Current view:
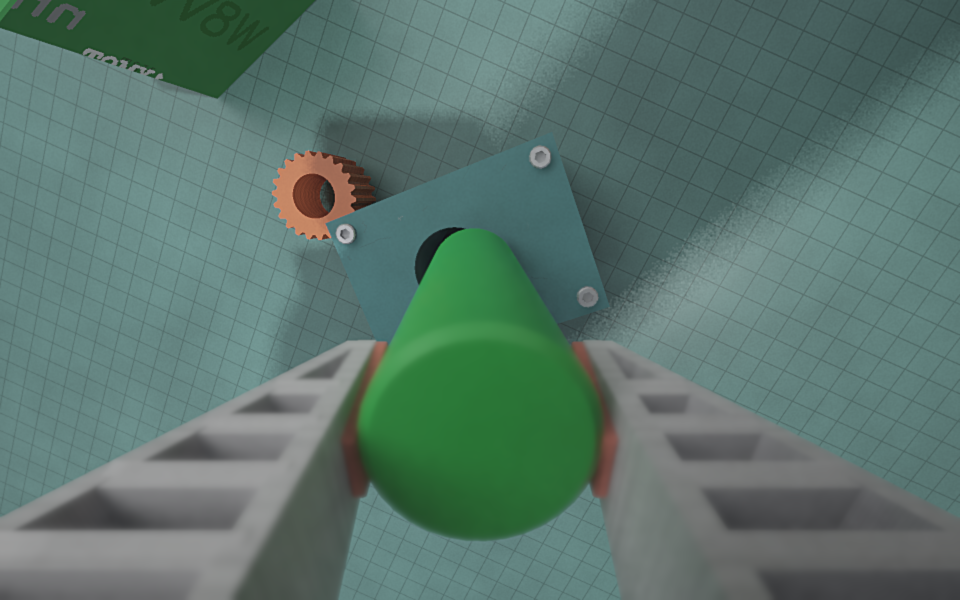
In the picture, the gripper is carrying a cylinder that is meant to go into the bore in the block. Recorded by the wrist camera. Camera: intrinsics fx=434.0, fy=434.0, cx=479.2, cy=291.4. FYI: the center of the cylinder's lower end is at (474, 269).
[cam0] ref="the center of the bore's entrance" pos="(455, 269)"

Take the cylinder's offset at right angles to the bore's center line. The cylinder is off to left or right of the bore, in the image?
Right
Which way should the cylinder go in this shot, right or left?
It should go left.
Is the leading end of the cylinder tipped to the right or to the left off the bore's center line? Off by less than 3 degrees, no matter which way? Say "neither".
Left
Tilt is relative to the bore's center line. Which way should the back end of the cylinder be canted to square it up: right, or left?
It should be canted left.
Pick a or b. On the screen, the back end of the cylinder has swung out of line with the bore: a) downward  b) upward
a
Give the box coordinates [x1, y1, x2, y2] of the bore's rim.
[414, 227, 496, 309]
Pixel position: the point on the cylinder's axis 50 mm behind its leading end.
(476, 318)
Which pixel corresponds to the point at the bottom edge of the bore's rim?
(455, 309)
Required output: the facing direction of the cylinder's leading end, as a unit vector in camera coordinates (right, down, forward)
[-0.02, -0.24, 0.97]
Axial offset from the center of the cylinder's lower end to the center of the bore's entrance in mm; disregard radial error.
Unclear when looking along the axis: probably 0 to 13 mm. A look from the side would help.
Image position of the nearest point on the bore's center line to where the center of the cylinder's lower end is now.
(454, 270)
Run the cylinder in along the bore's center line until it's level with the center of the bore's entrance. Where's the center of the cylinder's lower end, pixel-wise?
(474, 268)
